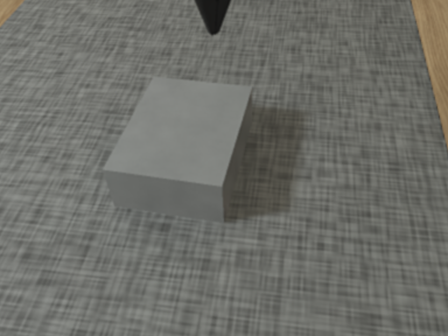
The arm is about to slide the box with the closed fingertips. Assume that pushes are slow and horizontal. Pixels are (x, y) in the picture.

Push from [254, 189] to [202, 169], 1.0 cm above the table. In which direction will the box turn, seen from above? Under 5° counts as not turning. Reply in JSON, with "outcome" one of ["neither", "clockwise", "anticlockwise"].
{"outcome": "clockwise"}
